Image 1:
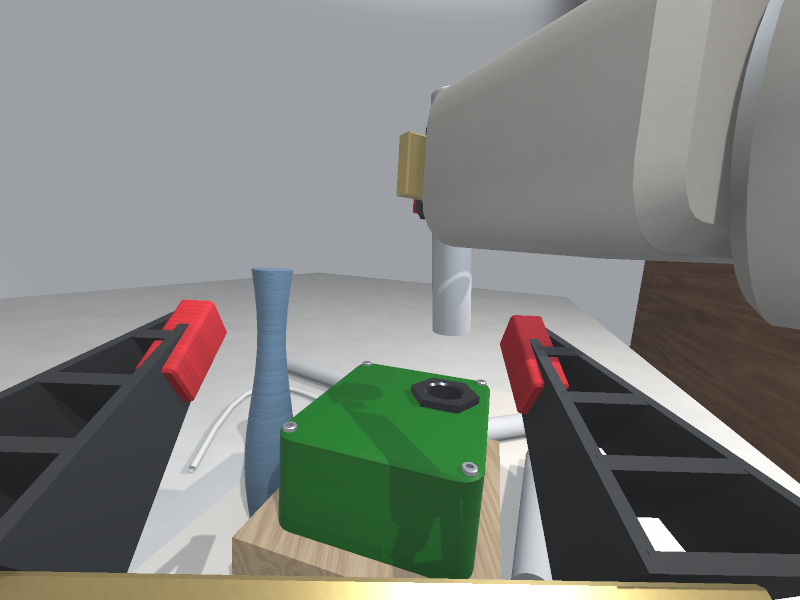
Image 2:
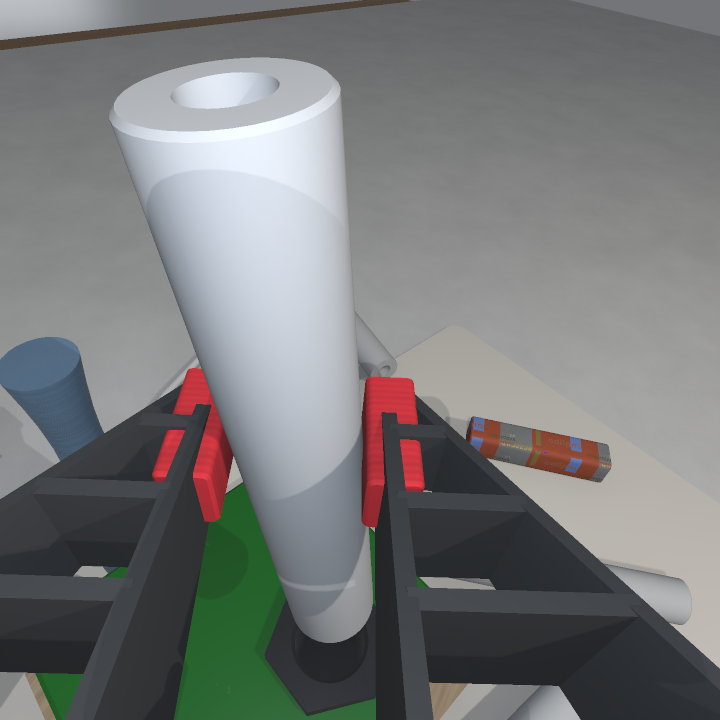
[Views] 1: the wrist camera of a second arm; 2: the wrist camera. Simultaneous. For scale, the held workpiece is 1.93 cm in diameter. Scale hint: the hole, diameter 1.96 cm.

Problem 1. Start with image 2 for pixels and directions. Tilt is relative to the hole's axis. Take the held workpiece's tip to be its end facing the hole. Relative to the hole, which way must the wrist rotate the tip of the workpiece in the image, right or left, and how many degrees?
Left, 6 degrees
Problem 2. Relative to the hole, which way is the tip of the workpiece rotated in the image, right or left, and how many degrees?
Right, 6 degrees
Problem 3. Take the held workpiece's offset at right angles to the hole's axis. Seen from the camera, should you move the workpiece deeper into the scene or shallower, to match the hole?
Deeper
